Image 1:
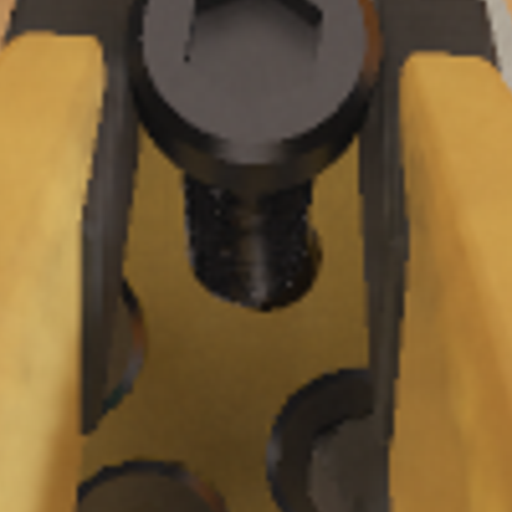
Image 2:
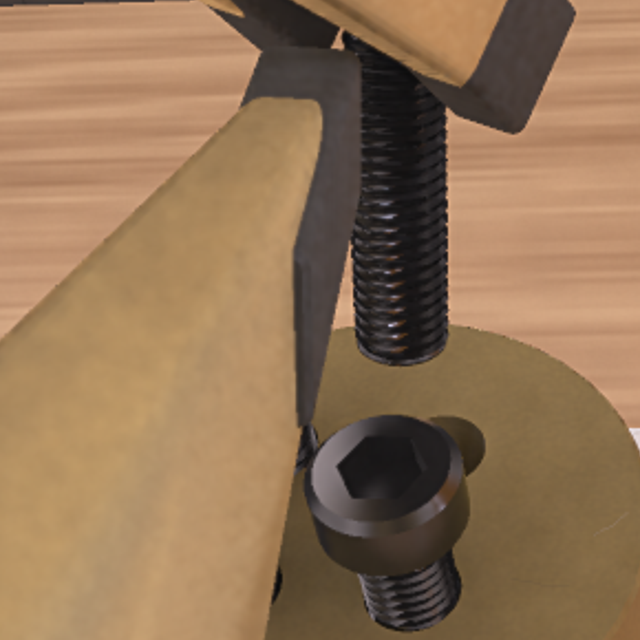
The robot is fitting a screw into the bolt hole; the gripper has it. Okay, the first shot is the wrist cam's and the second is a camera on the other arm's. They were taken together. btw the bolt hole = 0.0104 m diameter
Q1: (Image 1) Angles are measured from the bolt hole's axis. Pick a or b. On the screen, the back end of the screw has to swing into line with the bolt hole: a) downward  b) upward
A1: a
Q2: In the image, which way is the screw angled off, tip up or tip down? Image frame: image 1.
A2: Tip down
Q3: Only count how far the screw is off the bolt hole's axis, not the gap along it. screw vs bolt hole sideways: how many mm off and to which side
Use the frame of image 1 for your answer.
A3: 2 mm, left
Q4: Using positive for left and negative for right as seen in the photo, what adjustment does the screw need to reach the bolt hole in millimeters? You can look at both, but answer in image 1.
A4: -2 mm
